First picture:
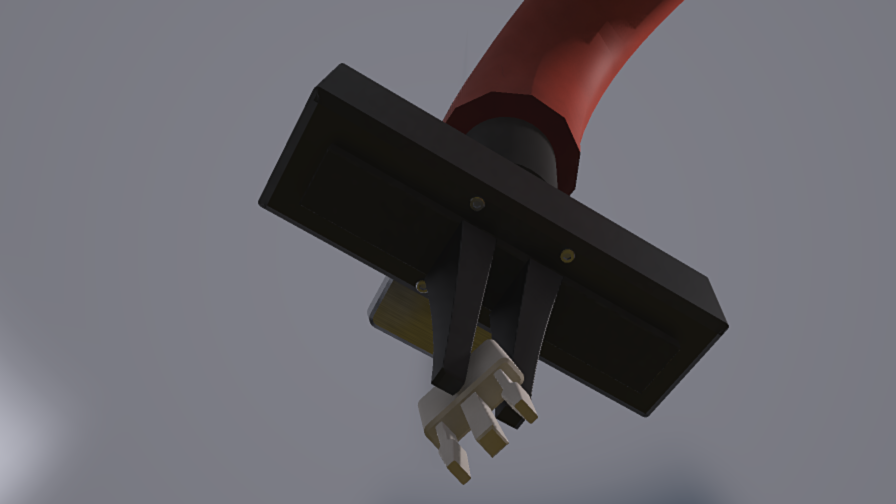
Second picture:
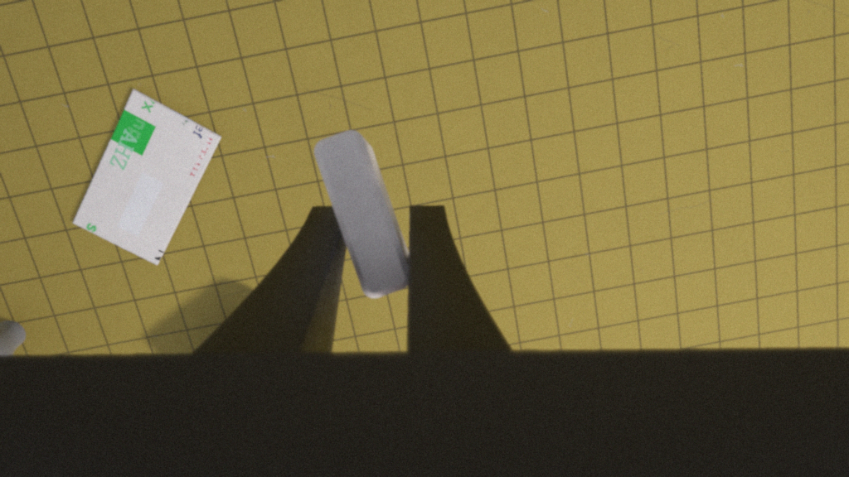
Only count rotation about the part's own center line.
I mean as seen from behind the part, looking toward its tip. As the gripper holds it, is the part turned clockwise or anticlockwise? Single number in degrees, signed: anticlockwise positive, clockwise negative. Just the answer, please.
19
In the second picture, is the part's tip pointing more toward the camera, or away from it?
away
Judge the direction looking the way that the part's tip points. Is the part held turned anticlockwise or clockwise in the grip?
anticlockwise
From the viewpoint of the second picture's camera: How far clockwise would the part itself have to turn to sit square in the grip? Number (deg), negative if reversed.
19
